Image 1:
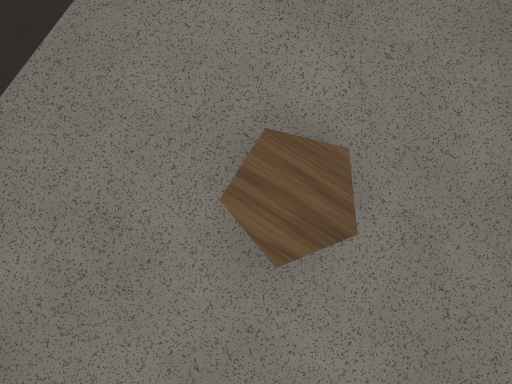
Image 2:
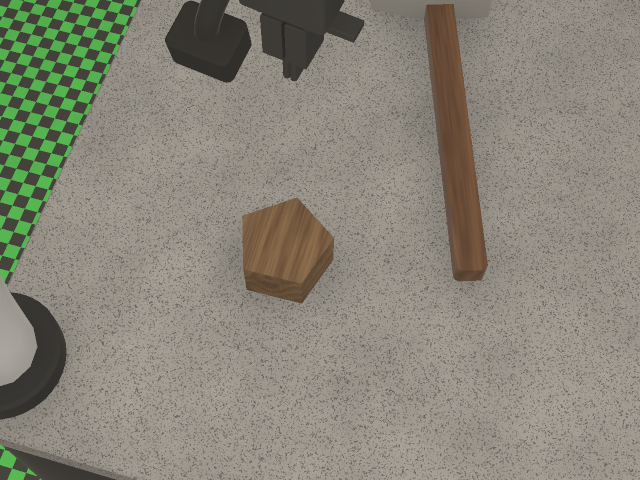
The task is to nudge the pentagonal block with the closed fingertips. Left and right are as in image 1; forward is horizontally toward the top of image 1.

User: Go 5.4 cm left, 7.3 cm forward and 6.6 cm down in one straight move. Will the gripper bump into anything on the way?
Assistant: No
